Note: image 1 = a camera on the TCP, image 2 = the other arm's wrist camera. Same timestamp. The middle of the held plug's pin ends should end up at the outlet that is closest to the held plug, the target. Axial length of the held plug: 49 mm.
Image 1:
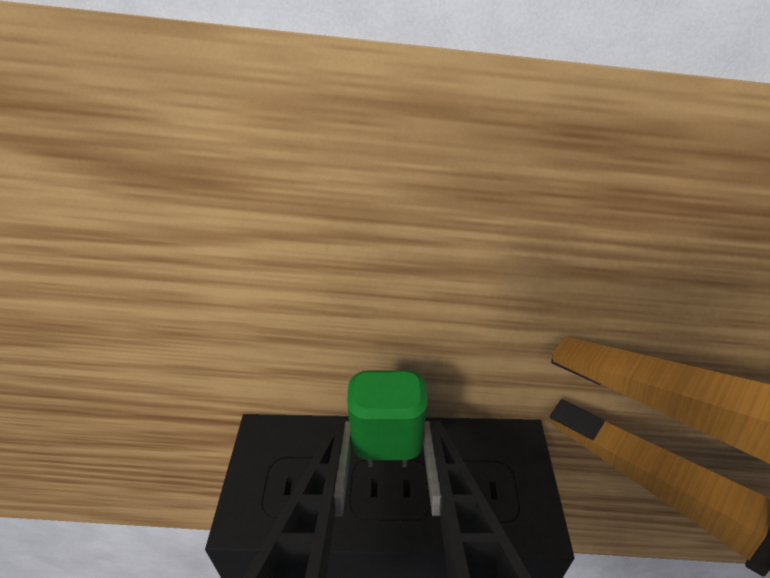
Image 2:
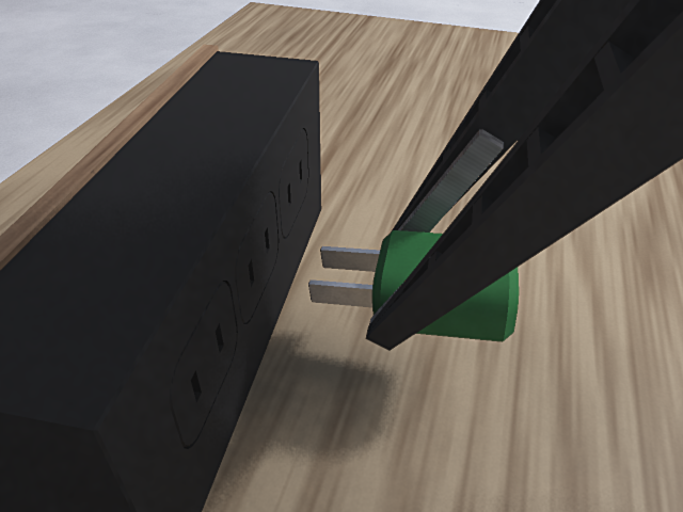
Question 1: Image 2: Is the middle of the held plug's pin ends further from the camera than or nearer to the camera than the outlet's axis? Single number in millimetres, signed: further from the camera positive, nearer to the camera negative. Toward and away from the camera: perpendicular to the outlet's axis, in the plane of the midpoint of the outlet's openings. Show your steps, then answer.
Image 2: tip at (315, 273), outlet at (259, 256)
Image 1: tip at (387, 459), outlet at (390, 488)
Let g be the gap along the axis, d the offset away from image 2's camera, and s the offset downward in image 2
s ≈ 2.2 mm
In image 2 it looks 14.6 mm out along the axis: 0.96 g + 0.29 d = 14.6
In image 1 it looks -1.2 mm across the axis (right is positive): -0.72 d + 0.69 s = -1.2
Solving: g = 14.1 mm, d = 3.8 mm
=> +3.8

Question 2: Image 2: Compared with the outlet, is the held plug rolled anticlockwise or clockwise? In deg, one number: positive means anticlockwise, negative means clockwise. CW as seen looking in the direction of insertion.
+1

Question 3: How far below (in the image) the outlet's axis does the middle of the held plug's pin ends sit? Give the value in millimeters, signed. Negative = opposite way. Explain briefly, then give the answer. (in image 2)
Tip at (315, 273), outlet at (259, 256)
Gap along the axis ≈ 14.2 mm
Pushed straight in, it lands at (262, 265)
Its miss has a component of 8.5 px toward the bottom of the picture
Scale that way ≈ 3.94 px/mm
Offset = 8.5 / 3.94 = 2.2 mm
=> +2.2

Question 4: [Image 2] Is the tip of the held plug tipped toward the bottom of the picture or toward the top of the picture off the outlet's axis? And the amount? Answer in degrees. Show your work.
Tip at (315, 273)
30 mm back along its center line: (435, 283)
If it were straight, that would be at (434, 290)
The difference has a component of 8.0 px toward the top of the picture
At about 4.09 px/mm, that's 8.0 / 4.09 = 2.0 mm
Its tail end leans asin(2.0 / 30) = 4° that way, so its tip points toward the bottom of the picture
=> down, 4 deg

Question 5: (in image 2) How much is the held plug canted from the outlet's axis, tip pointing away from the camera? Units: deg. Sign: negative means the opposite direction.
+3

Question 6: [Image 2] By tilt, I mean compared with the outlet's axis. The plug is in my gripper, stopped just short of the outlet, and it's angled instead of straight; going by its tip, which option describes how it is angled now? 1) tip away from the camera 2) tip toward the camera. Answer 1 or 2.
1
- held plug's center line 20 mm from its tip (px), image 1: (387, 434)
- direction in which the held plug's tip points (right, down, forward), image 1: [0.00, 0.70, 0.72]
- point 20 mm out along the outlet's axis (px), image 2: (337, 267)
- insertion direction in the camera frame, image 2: [-0.98, -0.14, 0.14]
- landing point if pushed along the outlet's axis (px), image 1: (387, 478)
